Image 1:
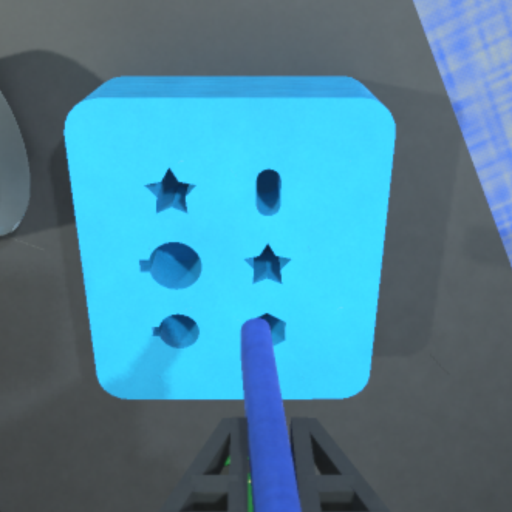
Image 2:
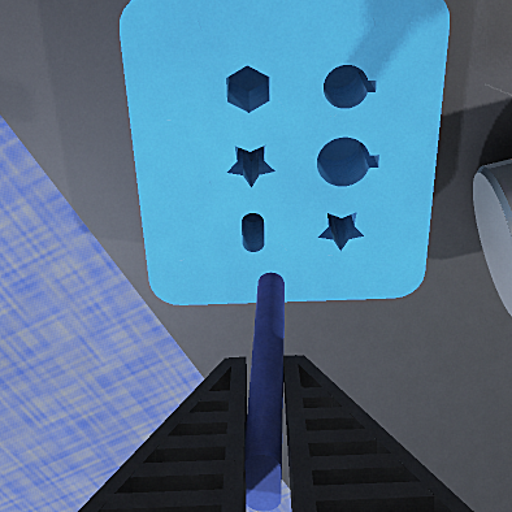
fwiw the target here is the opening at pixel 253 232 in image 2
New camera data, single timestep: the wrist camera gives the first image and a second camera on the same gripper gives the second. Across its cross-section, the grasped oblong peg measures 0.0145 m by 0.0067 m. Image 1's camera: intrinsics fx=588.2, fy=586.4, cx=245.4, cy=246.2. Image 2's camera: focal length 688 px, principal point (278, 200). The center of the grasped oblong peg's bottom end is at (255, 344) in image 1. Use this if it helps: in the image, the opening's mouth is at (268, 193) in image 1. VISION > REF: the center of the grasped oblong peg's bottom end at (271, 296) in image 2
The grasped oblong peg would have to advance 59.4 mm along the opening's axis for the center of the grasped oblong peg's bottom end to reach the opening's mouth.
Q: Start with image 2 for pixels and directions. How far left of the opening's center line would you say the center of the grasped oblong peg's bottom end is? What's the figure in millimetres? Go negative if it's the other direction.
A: -4.8

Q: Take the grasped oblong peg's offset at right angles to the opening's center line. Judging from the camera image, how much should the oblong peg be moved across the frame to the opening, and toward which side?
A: 4.8 mm toward the left

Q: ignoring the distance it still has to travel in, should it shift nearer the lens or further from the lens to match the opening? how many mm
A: further from the lens, 15.3 mm

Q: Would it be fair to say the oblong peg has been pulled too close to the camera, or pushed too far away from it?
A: pulled
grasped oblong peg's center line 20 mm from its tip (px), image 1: (262, 403)
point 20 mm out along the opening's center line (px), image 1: (271, 217)
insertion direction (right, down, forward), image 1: [0.00, -0.42, 0.91]
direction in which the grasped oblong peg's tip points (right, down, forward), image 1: [-0.06, -0.42, 0.90]
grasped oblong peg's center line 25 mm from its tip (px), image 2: (268, 361)
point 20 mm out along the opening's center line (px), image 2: (253, 264)
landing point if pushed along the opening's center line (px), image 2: (266, 192)
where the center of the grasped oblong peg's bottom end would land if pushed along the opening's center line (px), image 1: (252, 238)
